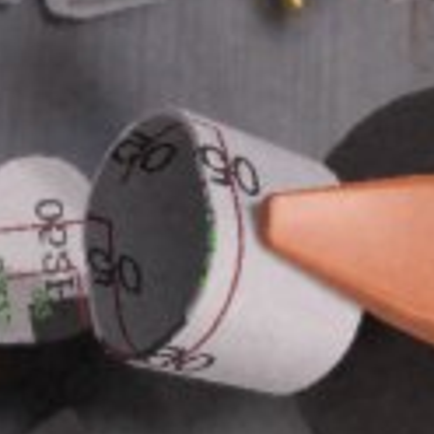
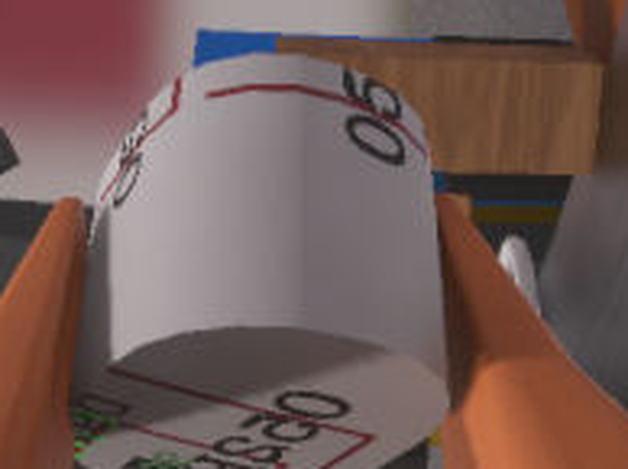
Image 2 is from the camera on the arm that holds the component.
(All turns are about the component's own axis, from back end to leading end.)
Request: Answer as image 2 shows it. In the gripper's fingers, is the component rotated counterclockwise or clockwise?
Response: Clockwise
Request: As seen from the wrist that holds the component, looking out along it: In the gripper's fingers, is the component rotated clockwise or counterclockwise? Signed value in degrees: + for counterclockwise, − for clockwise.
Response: -26
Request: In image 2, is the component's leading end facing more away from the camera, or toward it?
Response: Away
